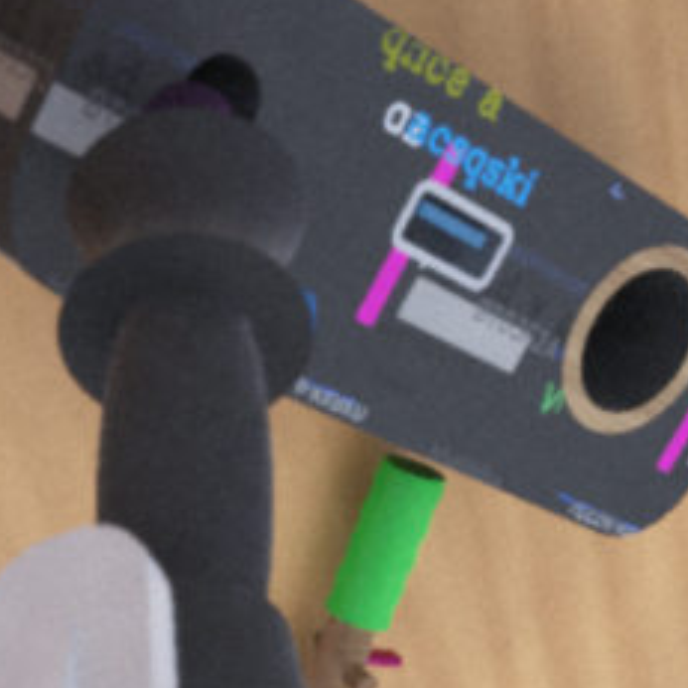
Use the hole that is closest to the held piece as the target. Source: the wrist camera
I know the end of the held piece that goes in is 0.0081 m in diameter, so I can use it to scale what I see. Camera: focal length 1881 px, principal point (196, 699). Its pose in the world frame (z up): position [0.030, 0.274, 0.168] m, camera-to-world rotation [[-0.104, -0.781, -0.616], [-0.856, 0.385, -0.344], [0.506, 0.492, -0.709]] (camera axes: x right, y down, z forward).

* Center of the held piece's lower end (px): (186, 121)
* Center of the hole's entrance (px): (218, 104)
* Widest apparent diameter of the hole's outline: 103 px
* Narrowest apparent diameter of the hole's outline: 81 px
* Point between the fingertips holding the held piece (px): (159, 654)
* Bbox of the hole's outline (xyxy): [176, 53, 260, 153]
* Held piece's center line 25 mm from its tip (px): (185, 314)
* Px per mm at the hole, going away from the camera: 9.4
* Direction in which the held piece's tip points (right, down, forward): [0.00, -0.79, 0.61]
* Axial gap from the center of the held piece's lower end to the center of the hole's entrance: 2.3 mm
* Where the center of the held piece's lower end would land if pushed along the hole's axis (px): (173, 113)

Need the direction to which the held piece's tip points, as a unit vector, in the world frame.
[0.24, -0.52, -0.82]

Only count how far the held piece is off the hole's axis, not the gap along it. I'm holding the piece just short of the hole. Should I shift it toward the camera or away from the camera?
I should shift it away from the camera.

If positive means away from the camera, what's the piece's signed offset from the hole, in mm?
-3.9 mm

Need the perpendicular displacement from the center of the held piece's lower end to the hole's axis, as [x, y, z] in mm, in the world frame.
[-0.5, -4.6, 0.0]

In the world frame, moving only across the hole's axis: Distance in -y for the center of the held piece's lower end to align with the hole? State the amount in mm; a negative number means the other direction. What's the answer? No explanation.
4.6

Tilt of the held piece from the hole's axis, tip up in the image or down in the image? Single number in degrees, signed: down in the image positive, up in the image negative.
-31

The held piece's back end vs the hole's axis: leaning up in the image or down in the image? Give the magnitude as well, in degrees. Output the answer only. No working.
31° down

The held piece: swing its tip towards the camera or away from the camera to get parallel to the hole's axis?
Towards

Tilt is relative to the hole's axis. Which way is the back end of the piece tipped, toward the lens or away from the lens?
Toward the lens
